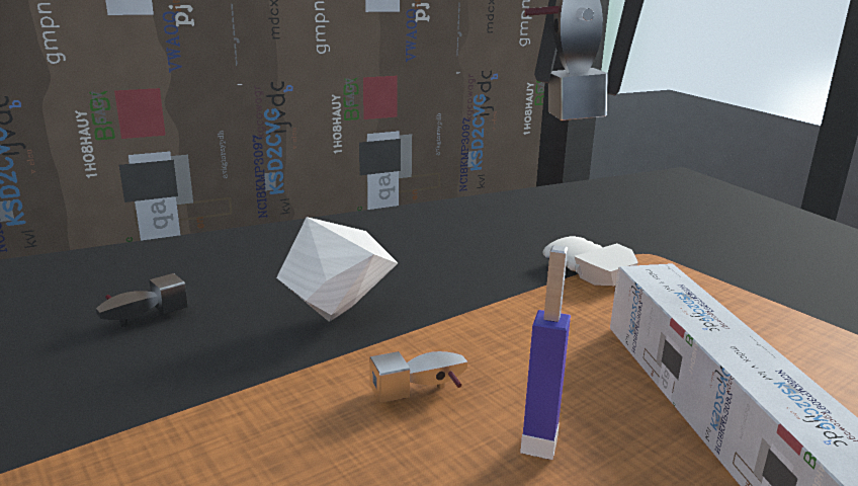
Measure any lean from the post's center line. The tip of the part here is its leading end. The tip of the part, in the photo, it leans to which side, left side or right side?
right
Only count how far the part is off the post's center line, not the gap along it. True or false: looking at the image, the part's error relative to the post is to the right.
True
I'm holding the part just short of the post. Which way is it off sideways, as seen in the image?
Right.
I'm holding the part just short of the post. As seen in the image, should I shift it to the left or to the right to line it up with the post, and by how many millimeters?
To the left, 1.3 mm
